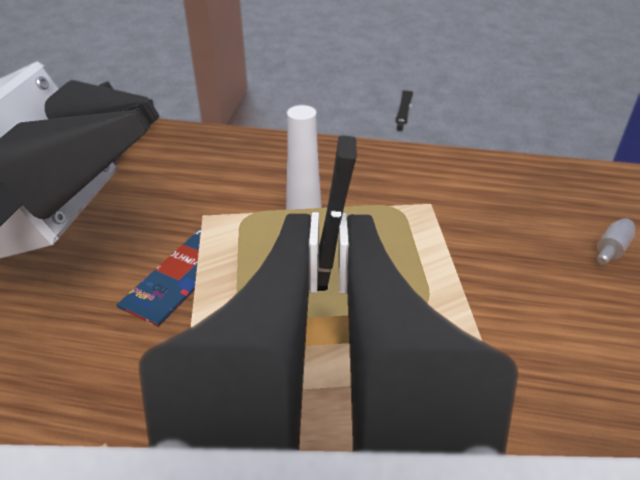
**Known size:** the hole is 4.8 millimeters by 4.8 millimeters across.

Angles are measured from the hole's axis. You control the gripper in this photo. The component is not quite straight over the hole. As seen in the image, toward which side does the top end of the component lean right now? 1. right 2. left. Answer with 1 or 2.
1

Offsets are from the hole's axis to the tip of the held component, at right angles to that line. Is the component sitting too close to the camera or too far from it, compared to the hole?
Too close

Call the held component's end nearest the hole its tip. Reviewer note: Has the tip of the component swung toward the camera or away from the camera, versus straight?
The tip has swung 8° away from the camera.
